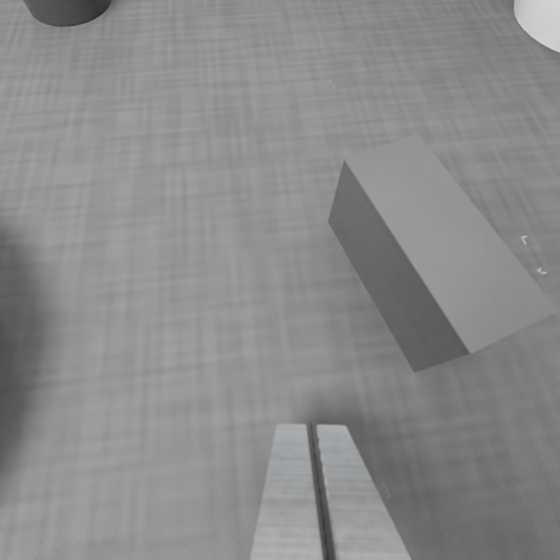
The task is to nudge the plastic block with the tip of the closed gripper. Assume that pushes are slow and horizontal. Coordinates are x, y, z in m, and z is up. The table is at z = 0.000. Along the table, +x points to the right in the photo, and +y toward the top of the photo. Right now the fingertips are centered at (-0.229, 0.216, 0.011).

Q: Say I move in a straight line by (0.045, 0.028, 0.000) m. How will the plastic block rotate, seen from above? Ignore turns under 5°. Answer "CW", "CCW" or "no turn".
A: CCW

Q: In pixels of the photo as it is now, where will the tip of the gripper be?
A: (452, 336)

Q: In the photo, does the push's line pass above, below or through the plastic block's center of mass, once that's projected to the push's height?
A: Below it

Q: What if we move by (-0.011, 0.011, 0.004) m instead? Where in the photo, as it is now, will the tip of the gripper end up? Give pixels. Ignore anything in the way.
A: (269, 395)

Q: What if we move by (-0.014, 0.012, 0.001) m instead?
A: (257, 391)

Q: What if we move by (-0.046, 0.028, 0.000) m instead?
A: (155, 335)
